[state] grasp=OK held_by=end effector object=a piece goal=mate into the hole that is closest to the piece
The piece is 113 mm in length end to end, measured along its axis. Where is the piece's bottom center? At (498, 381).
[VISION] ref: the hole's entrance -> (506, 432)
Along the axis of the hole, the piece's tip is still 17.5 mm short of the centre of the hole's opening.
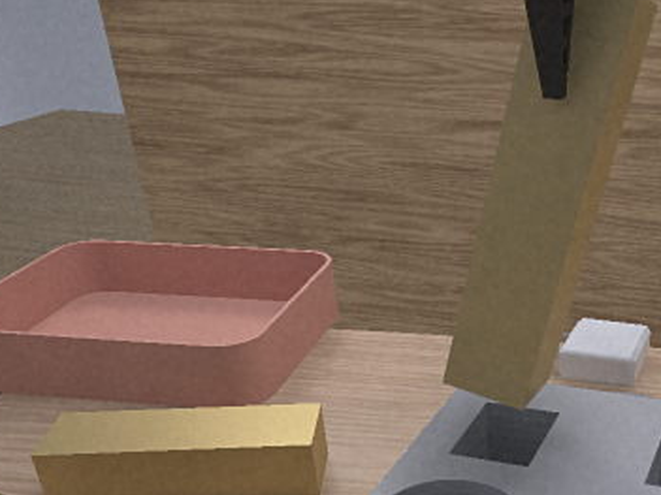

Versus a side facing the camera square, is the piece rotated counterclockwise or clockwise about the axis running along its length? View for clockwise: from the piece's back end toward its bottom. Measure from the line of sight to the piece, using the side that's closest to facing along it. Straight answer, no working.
clockwise
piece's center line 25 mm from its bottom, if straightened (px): (496, 307)
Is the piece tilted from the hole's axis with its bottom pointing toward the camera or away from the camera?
toward
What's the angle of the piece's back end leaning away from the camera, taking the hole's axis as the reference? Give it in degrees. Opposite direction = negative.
+7
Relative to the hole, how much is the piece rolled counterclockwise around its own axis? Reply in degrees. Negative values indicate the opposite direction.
+2
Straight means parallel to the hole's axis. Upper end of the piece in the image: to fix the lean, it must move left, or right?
left
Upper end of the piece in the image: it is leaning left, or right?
right
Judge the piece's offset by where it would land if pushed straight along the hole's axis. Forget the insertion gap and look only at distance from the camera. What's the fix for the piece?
Move it toward the camera.
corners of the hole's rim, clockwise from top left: (486, 401), (560, 412), (528, 467), (448, 453)
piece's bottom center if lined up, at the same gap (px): (505, 384)
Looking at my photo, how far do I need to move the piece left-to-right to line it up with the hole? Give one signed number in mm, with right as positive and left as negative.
+2.3 mm
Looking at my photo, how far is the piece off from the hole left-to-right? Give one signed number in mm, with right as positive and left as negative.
-2.3 mm
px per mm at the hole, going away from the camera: 1.5
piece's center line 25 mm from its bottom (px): (518, 306)
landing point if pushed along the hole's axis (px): (499, 428)
